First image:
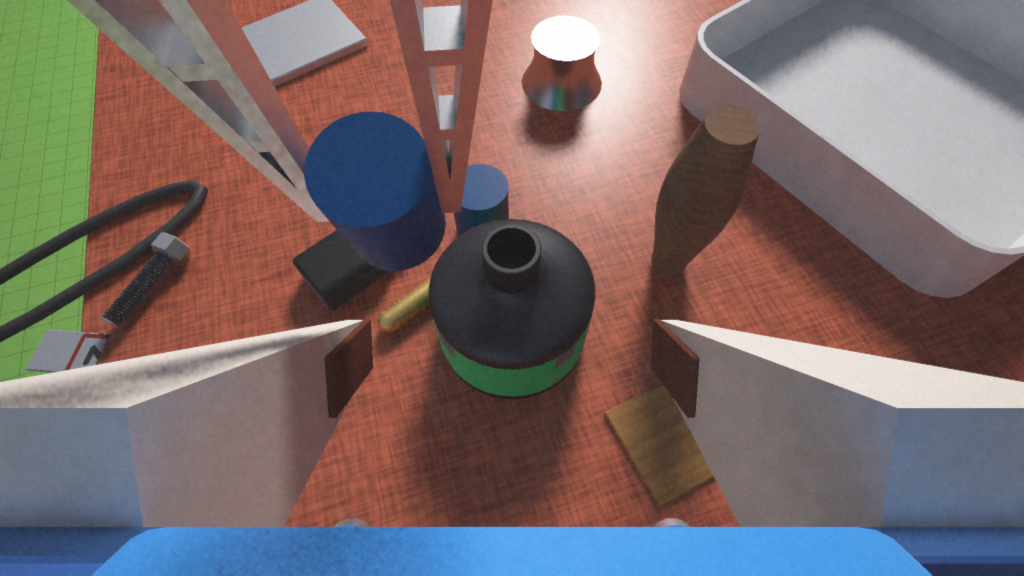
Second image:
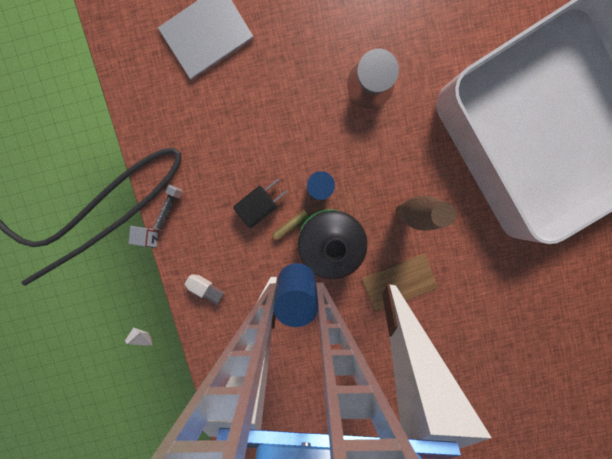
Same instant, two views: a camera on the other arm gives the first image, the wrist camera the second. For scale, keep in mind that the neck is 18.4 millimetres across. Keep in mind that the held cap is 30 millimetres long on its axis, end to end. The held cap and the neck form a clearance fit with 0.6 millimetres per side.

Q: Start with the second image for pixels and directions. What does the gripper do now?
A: Swing the held cap's rear end 15° up in the image, pivoting on its leading end. Move the held cap 28 mm right and 13 mm up in the image. Then push it straight on.
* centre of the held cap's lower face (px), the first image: [397, 224]
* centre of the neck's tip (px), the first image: [511, 247]
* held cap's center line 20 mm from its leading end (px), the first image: [379, 190]
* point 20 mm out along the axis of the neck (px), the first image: [510, 208]
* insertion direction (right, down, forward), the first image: [0.01, 0.48, 0.87]
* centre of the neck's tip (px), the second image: [335, 250]
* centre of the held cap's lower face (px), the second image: [296, 279]
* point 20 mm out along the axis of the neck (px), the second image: [339, 255]
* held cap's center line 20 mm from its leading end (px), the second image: [296, 298]
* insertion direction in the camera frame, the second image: [0.00, -0.10, 1.00]
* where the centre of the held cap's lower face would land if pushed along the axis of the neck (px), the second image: [297, 267]
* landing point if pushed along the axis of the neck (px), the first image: [418, 290]
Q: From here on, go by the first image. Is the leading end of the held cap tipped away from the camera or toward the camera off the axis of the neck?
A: away
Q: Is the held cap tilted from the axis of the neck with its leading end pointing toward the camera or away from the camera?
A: away
